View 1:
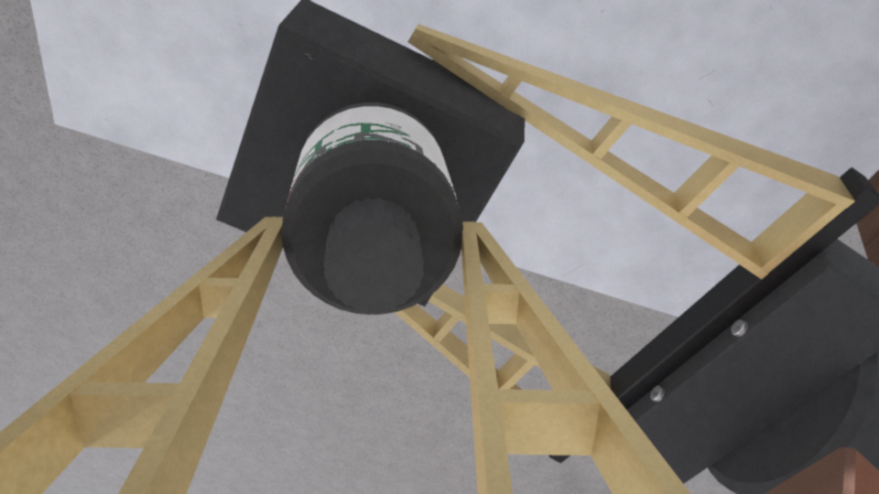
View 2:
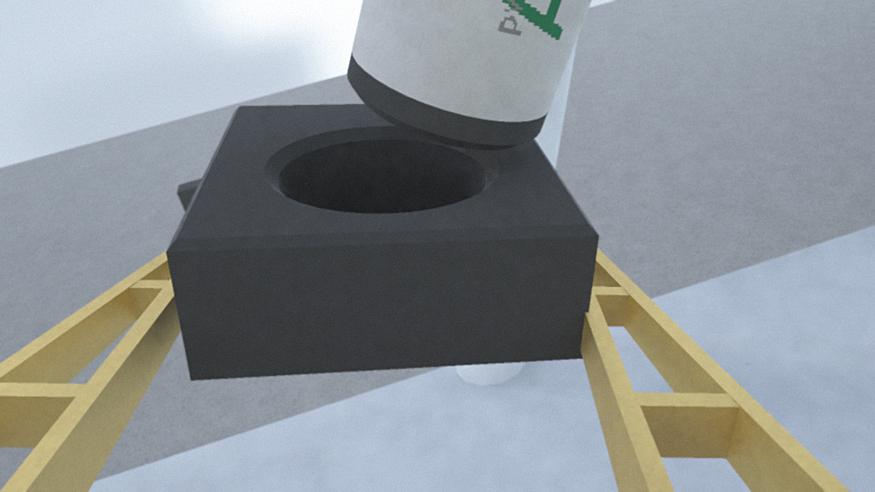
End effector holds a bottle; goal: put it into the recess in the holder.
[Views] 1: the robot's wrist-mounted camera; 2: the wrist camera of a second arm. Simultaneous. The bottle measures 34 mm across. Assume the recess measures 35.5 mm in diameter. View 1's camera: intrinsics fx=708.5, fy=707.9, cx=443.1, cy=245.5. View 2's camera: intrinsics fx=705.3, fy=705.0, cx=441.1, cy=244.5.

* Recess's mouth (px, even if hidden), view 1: x=376, y=192
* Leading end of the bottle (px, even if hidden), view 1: x=372, y=171
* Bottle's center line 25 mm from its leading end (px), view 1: x=373, y=210
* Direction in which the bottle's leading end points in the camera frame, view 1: [-0.10, -0.41, 0.91]
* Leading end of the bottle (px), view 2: x=442, y=107
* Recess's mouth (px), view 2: x=383, y=163
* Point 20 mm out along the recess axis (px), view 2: x=380, y=44
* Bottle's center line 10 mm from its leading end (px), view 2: x=459, y=51
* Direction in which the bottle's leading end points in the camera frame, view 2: [-0.27, 0.81, 0.51]
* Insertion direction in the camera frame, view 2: [-0.01, 0.88, 0.47]
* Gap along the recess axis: 8.5 mm
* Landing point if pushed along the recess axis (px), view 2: x=441, y=154
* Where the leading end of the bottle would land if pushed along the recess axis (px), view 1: x=378, y=154

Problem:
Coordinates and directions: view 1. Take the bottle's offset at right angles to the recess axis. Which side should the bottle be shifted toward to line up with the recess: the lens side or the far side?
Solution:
the far side

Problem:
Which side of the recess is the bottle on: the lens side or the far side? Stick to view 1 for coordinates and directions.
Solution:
the lens side

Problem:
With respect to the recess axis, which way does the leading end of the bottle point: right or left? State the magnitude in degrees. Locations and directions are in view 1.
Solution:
7° left

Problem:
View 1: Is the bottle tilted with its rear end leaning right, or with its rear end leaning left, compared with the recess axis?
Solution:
Right

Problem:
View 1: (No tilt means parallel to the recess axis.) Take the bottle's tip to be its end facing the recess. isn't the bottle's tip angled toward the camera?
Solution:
no

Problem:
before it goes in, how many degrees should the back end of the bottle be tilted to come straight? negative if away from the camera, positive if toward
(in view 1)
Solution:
-14°

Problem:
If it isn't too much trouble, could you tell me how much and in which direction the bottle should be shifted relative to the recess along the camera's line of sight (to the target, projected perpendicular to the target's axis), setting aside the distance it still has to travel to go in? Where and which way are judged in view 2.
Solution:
4.4 mm toward the camera

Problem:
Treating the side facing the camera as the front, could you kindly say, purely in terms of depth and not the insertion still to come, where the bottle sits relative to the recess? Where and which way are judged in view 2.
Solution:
Behind it
